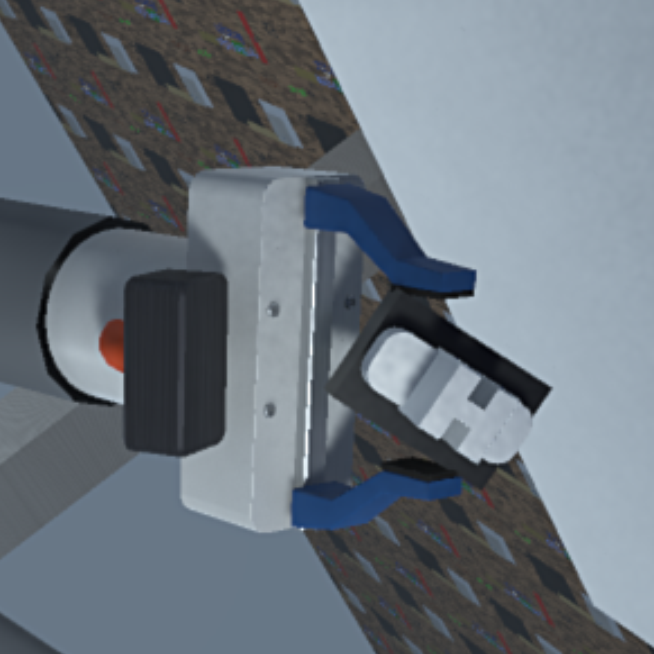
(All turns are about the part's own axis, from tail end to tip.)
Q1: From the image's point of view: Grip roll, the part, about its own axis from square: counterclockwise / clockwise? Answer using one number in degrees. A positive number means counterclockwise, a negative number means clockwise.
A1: -31

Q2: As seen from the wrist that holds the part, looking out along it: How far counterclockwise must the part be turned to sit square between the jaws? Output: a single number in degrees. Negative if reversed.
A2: -31

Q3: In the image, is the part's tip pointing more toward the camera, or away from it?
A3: Toward
